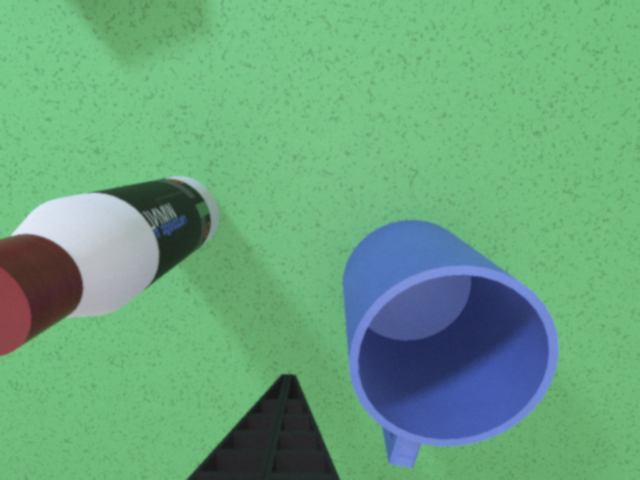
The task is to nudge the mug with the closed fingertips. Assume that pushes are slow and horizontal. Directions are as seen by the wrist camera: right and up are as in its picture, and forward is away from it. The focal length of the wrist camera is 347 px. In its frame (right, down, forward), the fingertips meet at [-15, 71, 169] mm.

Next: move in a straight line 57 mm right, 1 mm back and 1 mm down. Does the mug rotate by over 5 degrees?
Yes

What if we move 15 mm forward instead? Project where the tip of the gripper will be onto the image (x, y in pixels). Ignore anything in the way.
[291, 374]

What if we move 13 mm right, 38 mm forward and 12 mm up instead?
[316, 338]

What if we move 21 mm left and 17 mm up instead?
[246, 351]

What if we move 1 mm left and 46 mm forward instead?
[293, 355]

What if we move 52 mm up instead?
[289, 278]

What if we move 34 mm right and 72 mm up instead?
[358, 238]

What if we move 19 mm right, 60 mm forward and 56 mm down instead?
[326, 431]
